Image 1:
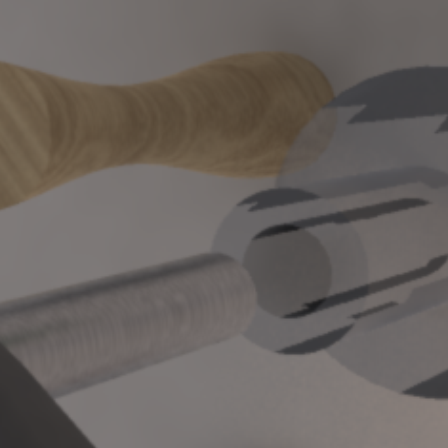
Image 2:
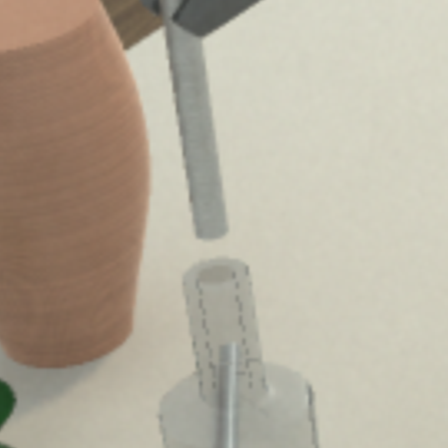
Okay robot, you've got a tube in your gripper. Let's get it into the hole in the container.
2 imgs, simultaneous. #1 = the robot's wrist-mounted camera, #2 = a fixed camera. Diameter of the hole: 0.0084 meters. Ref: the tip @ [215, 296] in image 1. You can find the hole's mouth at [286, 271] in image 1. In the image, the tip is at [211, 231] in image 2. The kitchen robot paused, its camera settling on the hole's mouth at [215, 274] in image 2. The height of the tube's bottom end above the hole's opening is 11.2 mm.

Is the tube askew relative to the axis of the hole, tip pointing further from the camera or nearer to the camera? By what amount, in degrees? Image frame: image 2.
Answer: 0°

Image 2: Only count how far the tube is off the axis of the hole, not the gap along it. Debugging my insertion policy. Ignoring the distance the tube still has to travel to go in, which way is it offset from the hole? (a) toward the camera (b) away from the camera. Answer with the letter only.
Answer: a

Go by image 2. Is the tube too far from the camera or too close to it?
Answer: Too close to the camera, by 1 mm.

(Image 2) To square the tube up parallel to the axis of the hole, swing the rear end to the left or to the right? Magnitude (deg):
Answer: 0°

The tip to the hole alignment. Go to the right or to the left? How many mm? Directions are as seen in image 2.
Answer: Left, 1 mm
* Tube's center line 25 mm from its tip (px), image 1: [45, 345]
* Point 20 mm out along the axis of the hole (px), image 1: [173, 301]
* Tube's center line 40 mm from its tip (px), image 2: [186, 59]
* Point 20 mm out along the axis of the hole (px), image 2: [203, 193]
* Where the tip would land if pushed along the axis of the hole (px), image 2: [218, 276]
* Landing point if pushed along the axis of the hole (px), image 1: [275, 279]

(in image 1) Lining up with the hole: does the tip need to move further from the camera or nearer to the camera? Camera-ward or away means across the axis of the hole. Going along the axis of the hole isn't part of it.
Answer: Nearer
